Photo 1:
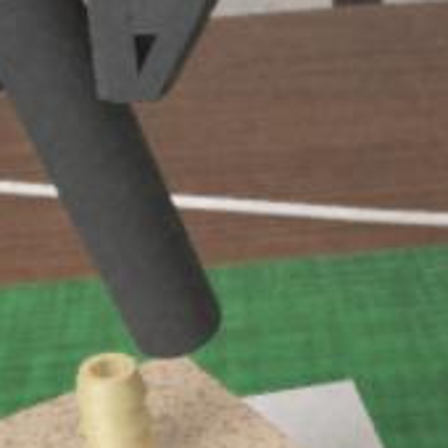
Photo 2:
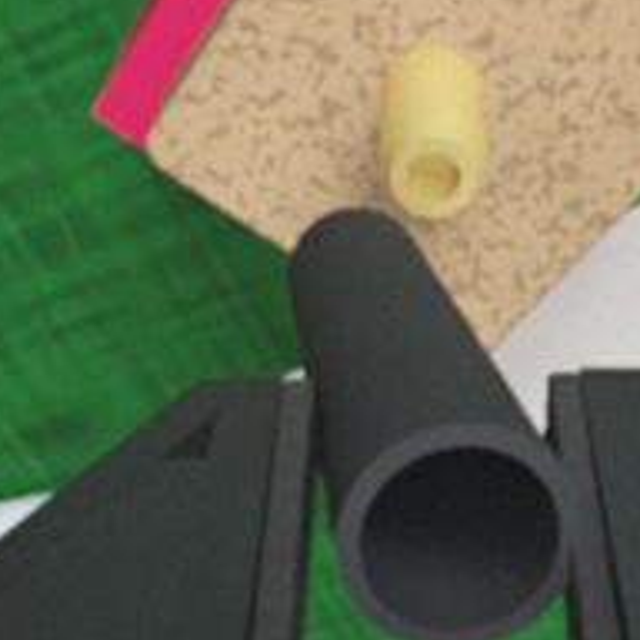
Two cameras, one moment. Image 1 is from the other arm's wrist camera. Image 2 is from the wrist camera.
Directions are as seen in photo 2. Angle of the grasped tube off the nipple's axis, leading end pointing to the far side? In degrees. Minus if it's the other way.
+17
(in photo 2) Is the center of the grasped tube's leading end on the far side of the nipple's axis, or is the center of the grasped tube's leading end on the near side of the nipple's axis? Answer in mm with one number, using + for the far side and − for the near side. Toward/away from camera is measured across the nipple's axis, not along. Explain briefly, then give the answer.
Photo 2: leading end at x=355, y=275, nipple at x=433, y=177
Photo 1: leading end at x=178, y=326, nipple at x=107, y=368
Let g be the gap along the axis, d the offset away from photo 2's camera, and s the offset to the right in photo 2
s ≈ -6.7 mm
In photo 2 it looks 8.1 mm out along the axis: 0.44 g + 0.9 d + 0.06 s = 8.1
In photo 1 it looks 3.9 mm out along the axis: 0.85 g + 0.45 d + 0.27 s = 3.9
Solving: g = 2.3 mm, d = 8.3 mm
Answer: +8.3
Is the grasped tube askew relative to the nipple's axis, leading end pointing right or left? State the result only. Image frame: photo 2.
Left
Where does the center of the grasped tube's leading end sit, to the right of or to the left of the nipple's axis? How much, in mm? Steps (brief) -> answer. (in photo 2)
Leading end at x=355, y=275, nipple at x=433, y=177
Gap along the axis ≈ 2.2 mm
Pushed straight on, it lands at x=356, y=263
Its miss has a component of 75.6 px left
Scale that way ≈ 11.32 px/mm
Offset = 75.6 / 11.32 = 6.7 mm
Answer: Left, 6.7 mm
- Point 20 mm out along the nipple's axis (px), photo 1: x=85, y=229
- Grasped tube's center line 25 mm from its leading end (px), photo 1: x=109, y=182
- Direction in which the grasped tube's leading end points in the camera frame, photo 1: [0.32, 0.69, 0.64]
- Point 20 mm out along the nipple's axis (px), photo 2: x=437, y=301
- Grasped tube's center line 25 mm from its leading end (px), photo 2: x=388, y=359
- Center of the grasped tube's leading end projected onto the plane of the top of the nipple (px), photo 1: x=180, y=341
